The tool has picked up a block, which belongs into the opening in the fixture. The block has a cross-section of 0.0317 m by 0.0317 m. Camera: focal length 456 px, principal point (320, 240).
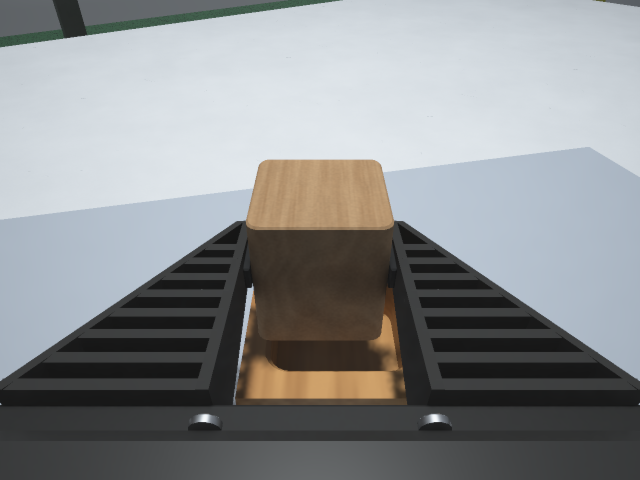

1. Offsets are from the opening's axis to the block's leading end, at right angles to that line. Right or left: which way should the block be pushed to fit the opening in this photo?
It should be pushed to the right.
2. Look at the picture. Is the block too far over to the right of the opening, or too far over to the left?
left
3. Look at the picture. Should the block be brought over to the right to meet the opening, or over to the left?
right
